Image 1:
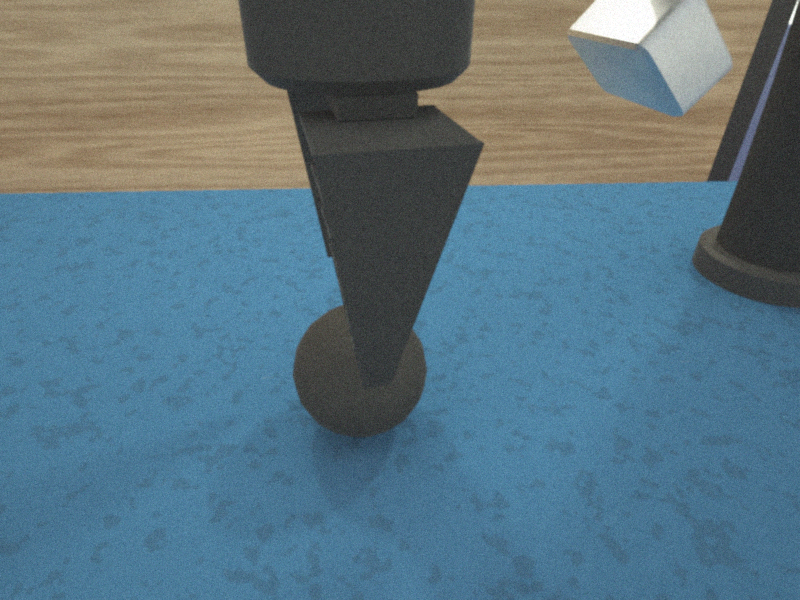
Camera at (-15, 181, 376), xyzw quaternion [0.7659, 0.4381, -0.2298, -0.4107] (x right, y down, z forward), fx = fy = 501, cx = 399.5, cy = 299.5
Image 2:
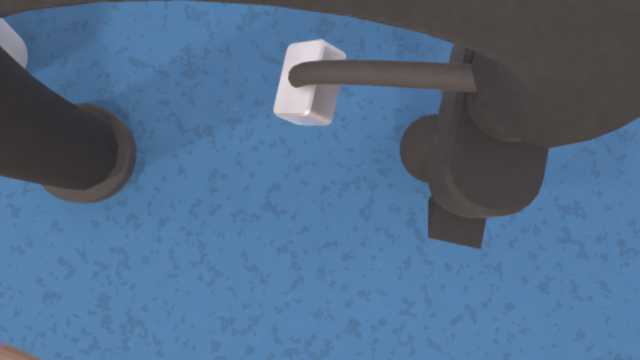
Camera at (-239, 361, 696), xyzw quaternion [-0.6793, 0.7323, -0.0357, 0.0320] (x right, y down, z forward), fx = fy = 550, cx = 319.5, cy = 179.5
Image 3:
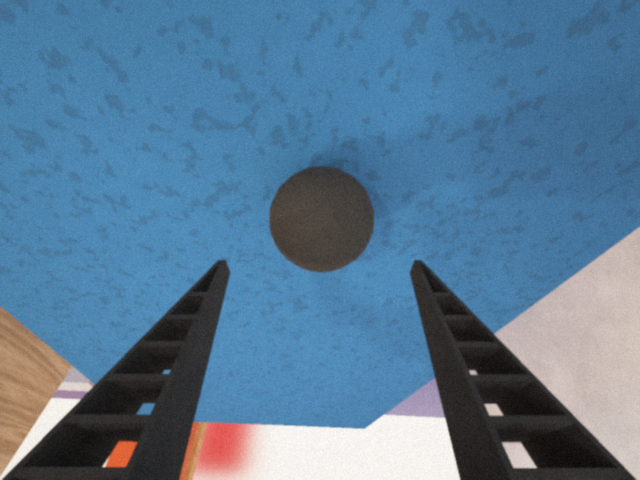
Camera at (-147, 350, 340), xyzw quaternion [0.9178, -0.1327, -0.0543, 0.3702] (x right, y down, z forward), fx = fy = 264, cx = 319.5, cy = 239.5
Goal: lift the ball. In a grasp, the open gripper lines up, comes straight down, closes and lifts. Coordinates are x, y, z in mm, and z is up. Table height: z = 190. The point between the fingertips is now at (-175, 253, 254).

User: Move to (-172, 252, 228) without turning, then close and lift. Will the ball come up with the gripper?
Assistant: Yes

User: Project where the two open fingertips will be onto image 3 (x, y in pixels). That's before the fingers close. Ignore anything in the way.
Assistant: (246, 231) and (405, 231)
